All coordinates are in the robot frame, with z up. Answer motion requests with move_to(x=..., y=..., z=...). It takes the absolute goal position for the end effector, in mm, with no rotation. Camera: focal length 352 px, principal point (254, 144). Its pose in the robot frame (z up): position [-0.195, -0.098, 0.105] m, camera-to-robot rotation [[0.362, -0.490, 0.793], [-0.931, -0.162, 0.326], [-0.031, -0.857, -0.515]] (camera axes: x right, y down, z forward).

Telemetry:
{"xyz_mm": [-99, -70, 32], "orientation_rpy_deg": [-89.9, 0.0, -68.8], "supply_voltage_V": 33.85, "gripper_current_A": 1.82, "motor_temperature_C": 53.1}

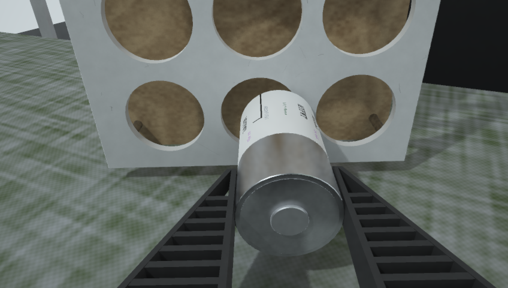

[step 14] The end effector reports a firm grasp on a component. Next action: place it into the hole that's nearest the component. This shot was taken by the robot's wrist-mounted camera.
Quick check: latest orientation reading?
[-89.9, 0.0, -68.8]
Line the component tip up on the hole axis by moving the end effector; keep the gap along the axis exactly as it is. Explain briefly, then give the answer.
Now at [-99, -70, 32]
Move by [-3, 7, 4]
x: -99 - 3 = -102
y: -70 + 7 = -63
z: 32 + 4 = 36
Final answer: move_to(x=-102, y=-63, z=36)
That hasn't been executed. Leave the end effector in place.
move_to(x=-99, y=-70, z=32)
